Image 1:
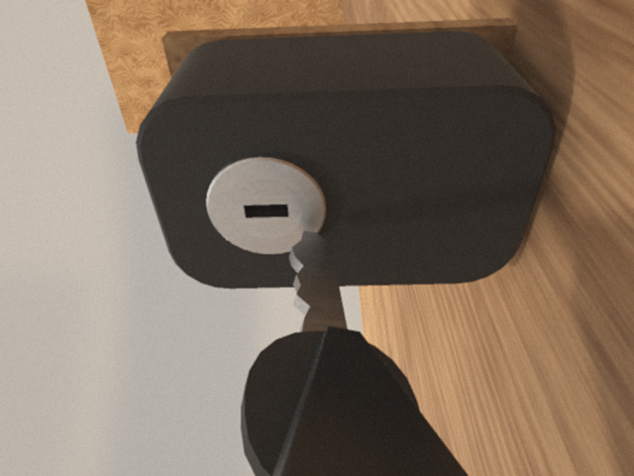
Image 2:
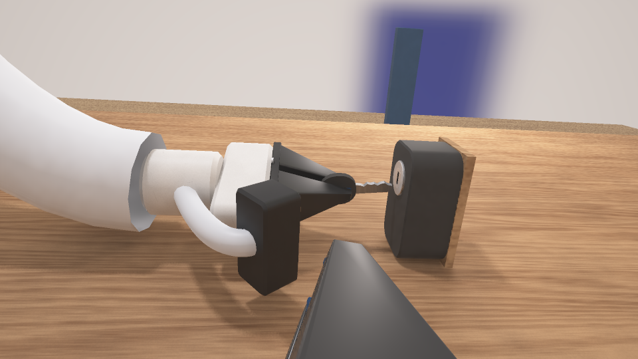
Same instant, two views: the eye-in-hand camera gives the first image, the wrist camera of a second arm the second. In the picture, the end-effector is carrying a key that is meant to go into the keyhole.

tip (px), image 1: [307, 236]
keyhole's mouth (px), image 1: [266, 211]
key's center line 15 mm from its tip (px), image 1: [315, 291]
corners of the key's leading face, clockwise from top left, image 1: [303, 230], [315, 232], [312, 241], [300, 240]
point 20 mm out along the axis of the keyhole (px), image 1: [255, 282]
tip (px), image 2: [391, 186]
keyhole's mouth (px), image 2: [397, 177]
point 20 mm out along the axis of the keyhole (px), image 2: [368, 176]
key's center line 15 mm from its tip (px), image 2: [370, 187]
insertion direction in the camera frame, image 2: [1.00, 0.04, 0.08]
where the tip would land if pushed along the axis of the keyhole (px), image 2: [394, 186]
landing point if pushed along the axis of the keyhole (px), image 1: [308, 230]
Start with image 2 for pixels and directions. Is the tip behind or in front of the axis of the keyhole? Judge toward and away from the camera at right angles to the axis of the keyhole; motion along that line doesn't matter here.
behind
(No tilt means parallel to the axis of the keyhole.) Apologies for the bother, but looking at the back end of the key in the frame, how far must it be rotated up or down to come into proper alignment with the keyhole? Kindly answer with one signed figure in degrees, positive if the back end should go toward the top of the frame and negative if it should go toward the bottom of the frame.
+5°
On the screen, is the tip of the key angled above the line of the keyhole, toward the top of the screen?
Yes
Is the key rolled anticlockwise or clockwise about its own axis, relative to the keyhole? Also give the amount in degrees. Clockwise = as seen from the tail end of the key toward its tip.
17° clockwise
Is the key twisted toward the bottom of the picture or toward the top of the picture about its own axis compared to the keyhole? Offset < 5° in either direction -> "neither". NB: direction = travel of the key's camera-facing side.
down
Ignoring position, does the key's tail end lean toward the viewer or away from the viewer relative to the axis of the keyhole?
away
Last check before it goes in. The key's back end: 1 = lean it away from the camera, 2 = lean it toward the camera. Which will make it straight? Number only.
2
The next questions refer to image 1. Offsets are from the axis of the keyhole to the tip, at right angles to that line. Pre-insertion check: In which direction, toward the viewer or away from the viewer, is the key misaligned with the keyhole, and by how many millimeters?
Away from the viewer, 4.1 mm
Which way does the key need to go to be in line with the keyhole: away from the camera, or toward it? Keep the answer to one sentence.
It needs to go toward the camera.
